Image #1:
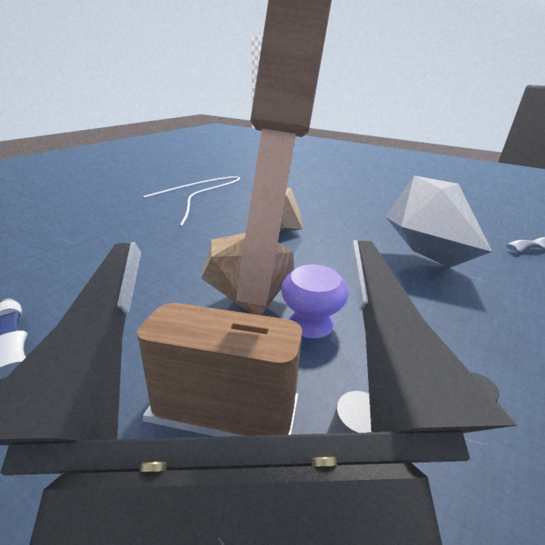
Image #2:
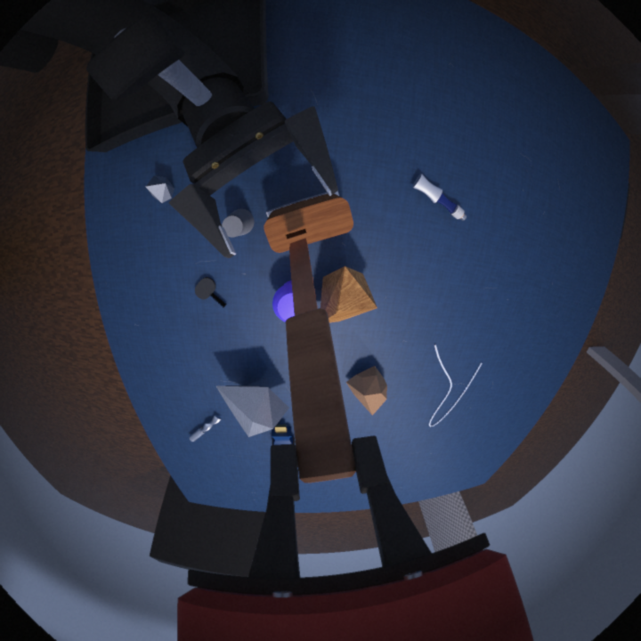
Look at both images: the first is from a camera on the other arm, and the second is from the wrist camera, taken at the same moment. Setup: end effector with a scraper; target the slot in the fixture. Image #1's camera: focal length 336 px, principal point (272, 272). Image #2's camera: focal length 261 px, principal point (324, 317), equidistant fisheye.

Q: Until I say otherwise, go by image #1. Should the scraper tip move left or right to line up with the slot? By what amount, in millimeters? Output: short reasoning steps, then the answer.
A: Tip at (251, 303), slot at (249, 328)
Gap along the axis ≈ 10.8 mm
Pushed straight in, it lands at (250, 324)
Its miss has a component of 1.3 px right
Scale that way ≈ 2.31 px/mm
Offset = 1.3 / 2.31 = 0.6 mm
Final answer: Left, 0.6 mm
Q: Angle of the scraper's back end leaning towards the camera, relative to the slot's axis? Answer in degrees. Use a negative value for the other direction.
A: -19
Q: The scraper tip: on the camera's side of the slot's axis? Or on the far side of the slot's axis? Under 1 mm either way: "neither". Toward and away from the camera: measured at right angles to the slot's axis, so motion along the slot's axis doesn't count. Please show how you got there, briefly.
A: Image #1: tip at (251, 303), slot at (249, 328)
Image #2: tip at (297, 241), slot at (296, 233)
Let g be the gap along the axis, d the offset away from image #1's camera, and s the offset to the right in image #1
s ≈ 0.6 mm
In image #1 it looks 10.5 mm out along the axis: 0.8 g + 0.59 d = 10.5
In image #2 it looks 5.4 mm out along the axis: 0.24 g + 0.84 d + 0.48 s = 5.4
Solving: g = 10.9 mm, d = 3.0 mm
Final answer: Far side
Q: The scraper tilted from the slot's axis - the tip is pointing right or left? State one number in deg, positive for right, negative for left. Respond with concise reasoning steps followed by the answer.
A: Tip at (251, 303)
50 mm back along its center line: (270, 183)
If it were straight, that would be at (252, 184)
The difference has a component of 19.1 px right
At about 2.63 px/mm, that's 19.1 / 2.63 = 7.3 mm
Its back end leans asin(7.3 / 50) = 8° that way, so its tip points left
Final answer: -8
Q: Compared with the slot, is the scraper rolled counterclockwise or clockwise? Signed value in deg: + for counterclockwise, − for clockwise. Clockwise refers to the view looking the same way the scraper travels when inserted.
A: +4
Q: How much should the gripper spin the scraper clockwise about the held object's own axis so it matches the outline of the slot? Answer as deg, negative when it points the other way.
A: +4
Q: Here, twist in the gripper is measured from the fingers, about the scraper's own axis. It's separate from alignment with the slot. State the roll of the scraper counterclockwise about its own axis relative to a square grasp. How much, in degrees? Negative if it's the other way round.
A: +19
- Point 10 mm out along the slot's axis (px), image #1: (249, 309)
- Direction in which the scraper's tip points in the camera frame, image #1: [-0.17, 0.98, 0.14]
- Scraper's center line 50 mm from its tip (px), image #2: (303, 289)
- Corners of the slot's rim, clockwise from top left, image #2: (285, 234), (305, 228), (306, 232), (287, 239)
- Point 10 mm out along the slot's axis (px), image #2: (296, 236)
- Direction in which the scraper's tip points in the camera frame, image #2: [-0.14, -0.79, 0.60]
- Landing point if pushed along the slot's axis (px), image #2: (297, 237)
